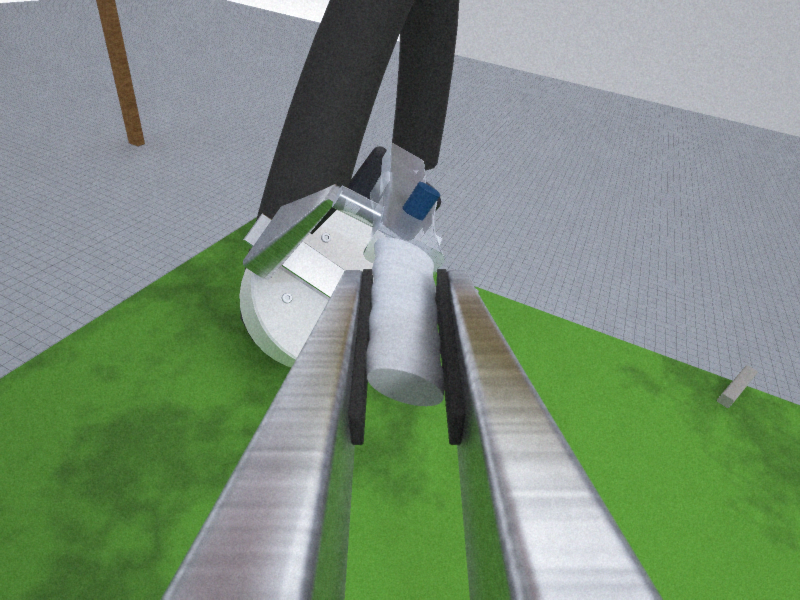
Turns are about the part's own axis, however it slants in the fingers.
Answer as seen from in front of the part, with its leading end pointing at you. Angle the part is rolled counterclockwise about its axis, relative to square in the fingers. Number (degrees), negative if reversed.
30.3
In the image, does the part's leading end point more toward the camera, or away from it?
Away
